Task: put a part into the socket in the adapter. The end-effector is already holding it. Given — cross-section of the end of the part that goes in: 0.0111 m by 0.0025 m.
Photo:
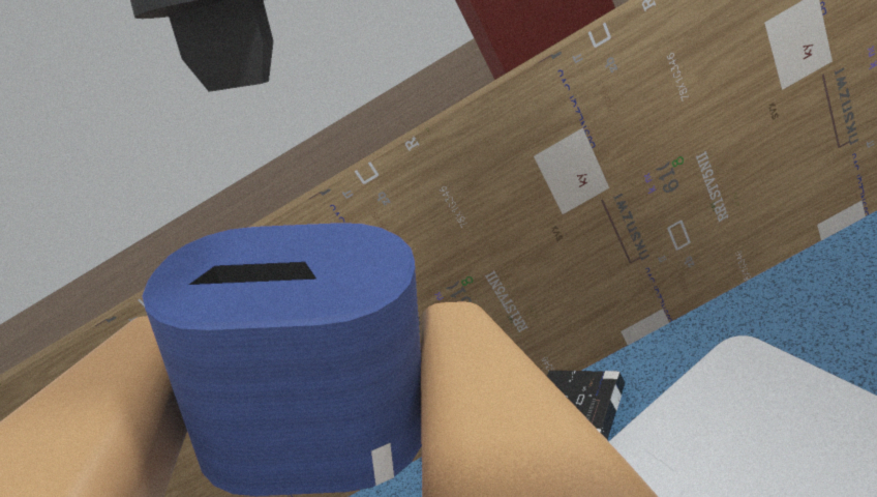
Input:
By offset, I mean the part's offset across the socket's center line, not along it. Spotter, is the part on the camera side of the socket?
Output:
No
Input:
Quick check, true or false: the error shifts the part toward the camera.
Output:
False
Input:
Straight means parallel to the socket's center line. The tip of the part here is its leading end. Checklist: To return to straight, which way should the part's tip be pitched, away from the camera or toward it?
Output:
The tip should be pitched 13° away from the camera.
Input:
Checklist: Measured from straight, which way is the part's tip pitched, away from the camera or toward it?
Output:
The tip is pitched 13° toward the camera.
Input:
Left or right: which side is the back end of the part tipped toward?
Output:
Left
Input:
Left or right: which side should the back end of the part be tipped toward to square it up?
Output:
Right
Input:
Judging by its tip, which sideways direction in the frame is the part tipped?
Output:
Right
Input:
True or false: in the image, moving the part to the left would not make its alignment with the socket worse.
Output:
True
